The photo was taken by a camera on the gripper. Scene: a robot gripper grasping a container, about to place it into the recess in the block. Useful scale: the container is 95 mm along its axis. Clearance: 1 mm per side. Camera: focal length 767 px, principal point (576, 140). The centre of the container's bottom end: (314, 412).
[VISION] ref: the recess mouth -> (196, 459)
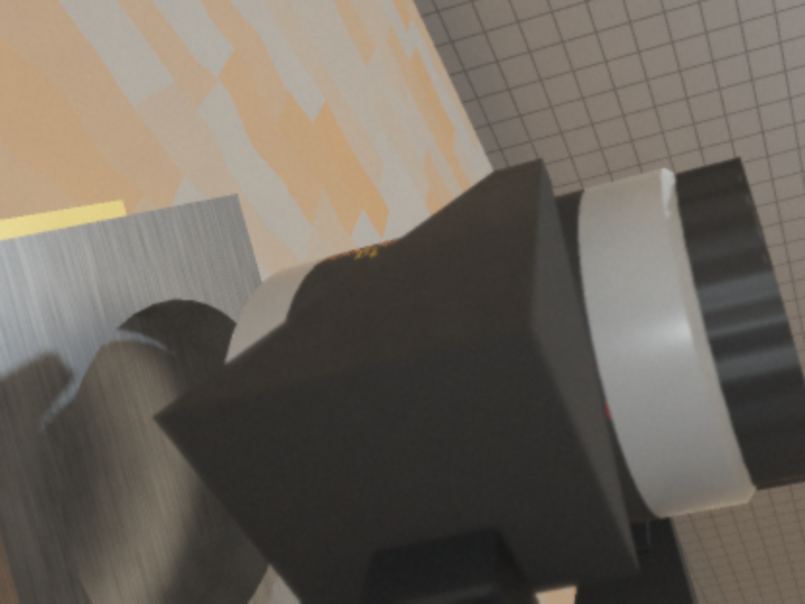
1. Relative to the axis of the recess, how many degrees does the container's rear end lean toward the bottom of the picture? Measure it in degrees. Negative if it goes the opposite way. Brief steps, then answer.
Leading end at (314, 412)
50 mm back along its center line: (546, 360)
If it were straight, that would be at (548, 357)
The difference has a component of 2.4 px toward the bottom of the picture
At about 5.4 px/mm, that's 2.4 / 5.4 = 0.4 mm
Its rear end leans asin(0.4 / 50) = 0° that way
Final answer: 0

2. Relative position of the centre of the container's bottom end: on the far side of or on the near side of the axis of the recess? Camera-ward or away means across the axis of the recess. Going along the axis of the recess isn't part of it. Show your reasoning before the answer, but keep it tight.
Leading end at (314, 412), recess at (196, 459)
Gap along the axis ≈ 19.0 mm
Pushed straight in, it lands at (230, 432)
Its miss has a component of 36.3 px to the far side
Scale that way ≈ 3.37 px/mm
Offset = 36.3 / 3.37 = 10.8 mm
Final answer: Far side

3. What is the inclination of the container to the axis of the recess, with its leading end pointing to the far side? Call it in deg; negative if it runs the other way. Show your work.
If it were straight, the container would be seen about 60° from end-on
It's seen about 58° from end-on
Its rear end leans 60 - 58 = 2° to the near side, so its leading end points to the far side
Final answer: 2

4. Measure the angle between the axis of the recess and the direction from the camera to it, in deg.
53 deg

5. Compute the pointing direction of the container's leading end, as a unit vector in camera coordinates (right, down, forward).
[-0.95, 0.26, 0.18]

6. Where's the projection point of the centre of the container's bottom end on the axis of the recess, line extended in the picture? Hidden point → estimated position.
(286, 438)

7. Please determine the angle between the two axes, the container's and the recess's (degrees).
2 deg
